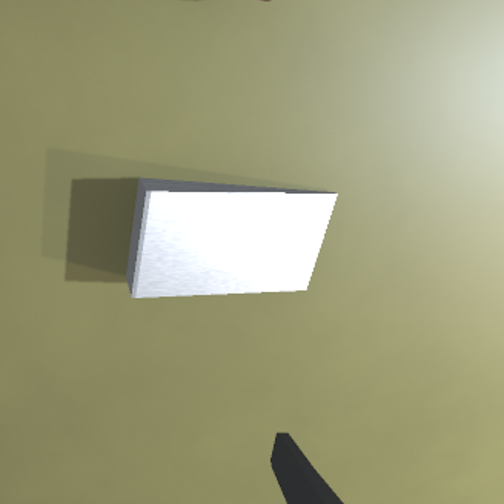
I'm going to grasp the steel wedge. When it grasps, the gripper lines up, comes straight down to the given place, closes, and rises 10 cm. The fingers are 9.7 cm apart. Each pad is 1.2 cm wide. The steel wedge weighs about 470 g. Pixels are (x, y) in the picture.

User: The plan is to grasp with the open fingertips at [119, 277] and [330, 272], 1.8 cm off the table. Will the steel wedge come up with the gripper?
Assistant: No.
